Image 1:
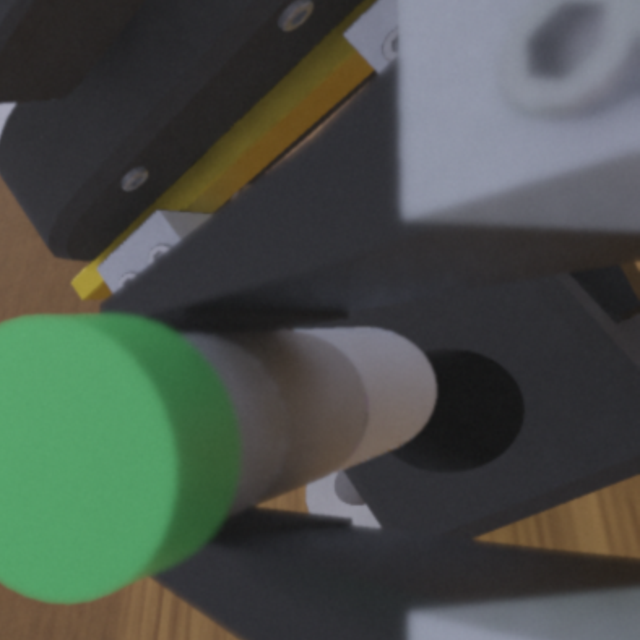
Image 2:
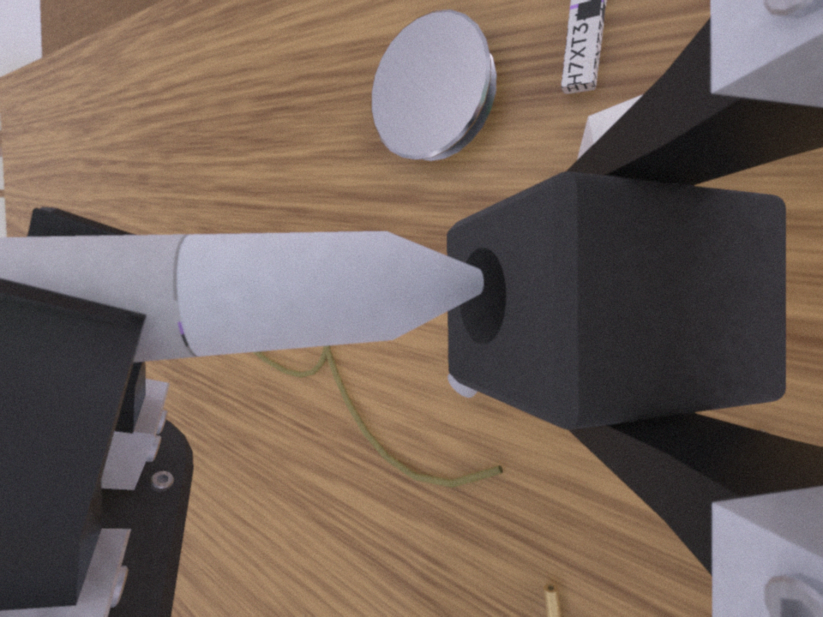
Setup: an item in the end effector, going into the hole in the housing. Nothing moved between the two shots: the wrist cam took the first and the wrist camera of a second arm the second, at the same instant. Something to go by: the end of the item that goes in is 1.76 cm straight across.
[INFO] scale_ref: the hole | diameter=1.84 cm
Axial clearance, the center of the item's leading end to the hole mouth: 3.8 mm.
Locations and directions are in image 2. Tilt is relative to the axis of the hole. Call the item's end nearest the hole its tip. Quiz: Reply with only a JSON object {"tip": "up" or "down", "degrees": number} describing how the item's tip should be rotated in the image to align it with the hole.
{"tip": "down", "degrees": 3}
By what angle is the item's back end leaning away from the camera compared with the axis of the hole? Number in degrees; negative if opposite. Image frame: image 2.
+4
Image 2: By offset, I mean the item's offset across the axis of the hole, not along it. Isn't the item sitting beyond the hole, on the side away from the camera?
No
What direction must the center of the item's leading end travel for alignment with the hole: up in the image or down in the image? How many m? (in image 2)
0.003 m down
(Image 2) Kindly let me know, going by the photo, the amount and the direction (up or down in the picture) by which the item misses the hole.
Up, 3 mm
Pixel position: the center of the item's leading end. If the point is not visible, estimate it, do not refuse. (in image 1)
(390, 384)
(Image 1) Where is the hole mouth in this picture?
(442, 411)
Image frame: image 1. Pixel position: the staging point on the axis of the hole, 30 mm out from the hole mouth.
(358, 422)
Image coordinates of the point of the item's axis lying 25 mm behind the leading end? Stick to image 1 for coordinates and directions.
(333, 397)
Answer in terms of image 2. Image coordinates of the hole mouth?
(480, 296)
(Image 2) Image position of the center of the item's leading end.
(478, 281)
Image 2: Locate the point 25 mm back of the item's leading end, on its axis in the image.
(329, 289)
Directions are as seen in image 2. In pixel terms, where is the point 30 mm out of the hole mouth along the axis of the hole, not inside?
(318, 297)
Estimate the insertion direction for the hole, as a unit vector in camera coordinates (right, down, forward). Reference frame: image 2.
[0.95, -0.02, 0.31]
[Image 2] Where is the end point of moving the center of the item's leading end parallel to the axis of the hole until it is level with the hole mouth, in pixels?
(497, 281)
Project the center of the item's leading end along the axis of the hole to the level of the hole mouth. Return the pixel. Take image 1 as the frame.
(400, 384)
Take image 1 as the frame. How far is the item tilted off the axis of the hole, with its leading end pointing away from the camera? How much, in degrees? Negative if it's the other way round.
+5
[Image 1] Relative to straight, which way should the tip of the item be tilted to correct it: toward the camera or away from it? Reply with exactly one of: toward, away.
toward
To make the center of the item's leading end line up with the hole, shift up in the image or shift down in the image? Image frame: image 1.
Down
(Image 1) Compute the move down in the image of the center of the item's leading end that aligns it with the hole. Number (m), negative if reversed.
+0.005
